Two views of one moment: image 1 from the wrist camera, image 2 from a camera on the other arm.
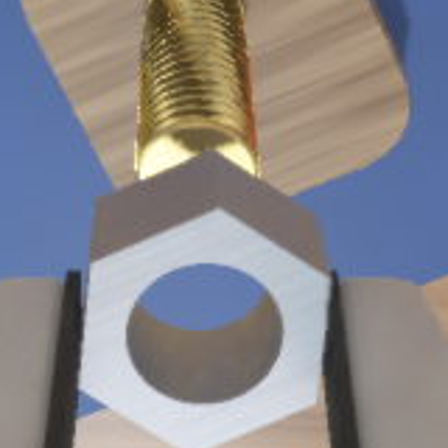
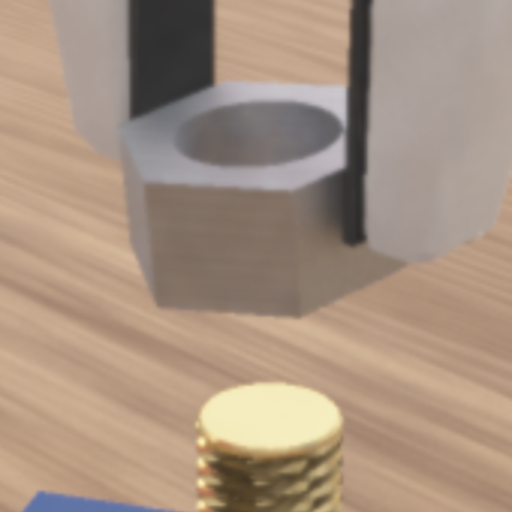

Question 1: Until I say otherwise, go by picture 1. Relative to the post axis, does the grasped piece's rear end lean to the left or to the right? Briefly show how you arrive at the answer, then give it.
Leading end at [199, 264]
10 mm back along its center line: [204, 333]
If it were straight, that would be at [200, 339]
The difference has a component of 3.9 px to the right
At about 12.49 px/mm, that's 3.9 / 12.49 = 0.3 mm
Its rear end leans asin(0.3 / 10) = 2° that way, so its leading end points to the left
Answer: Right
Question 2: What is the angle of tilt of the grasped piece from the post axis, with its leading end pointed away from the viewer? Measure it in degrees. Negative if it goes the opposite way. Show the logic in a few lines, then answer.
Leading end at [199, 264]
10 mm back along its center line: [204, 333]
If it were straight, that would be at [200, 339]
The difference has a component of 6.2 px toward the viewer
At about 10.72 px/mm, that's 6.2 / 10.72 = 0.6 mm
Its rear end leans asin(0.6 / 10) = 3° that way, so its leading end points away from the viewer
Answer: 3
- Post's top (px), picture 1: [197, 178]
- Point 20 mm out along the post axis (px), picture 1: [199, 312]
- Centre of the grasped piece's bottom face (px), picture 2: [267, 258]
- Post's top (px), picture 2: [269, 415]
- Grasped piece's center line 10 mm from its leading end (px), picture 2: [257, 135]
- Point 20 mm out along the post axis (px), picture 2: [267, 178]
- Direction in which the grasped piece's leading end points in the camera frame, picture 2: [0.08, 0.84, 0.54]
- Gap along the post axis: 13.5 mm
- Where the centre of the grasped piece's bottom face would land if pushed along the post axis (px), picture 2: [268, 414]
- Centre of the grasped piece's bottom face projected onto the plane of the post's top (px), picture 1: [197, 178]
